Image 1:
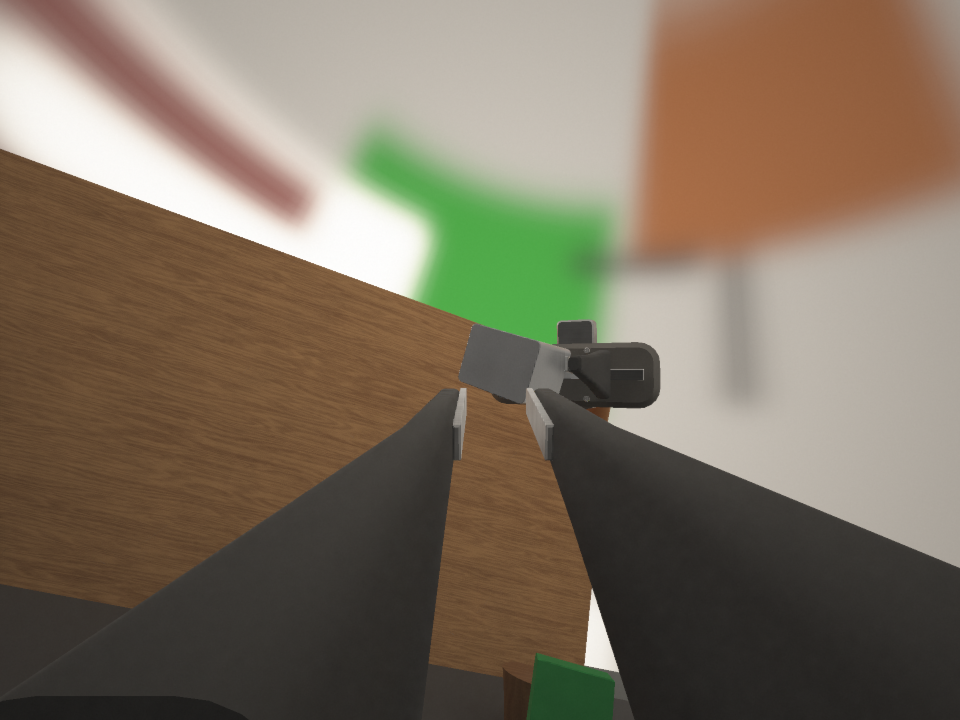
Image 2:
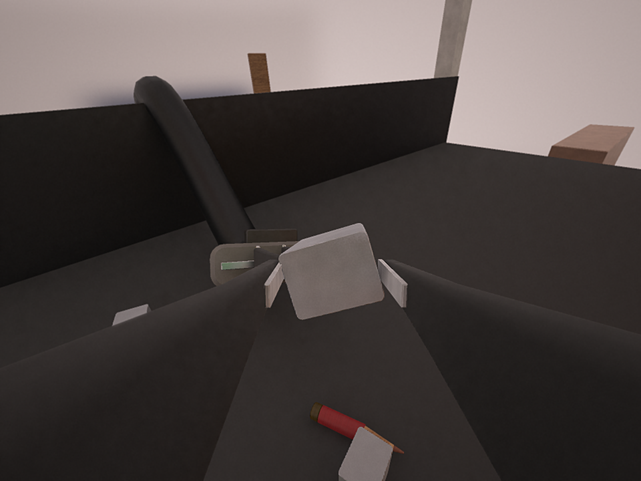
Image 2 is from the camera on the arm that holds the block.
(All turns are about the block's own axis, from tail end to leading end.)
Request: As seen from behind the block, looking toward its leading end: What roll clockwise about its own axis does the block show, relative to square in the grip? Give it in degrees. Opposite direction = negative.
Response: -17.0
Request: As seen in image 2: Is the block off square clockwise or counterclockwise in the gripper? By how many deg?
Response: Counterclockwise, 17.0°
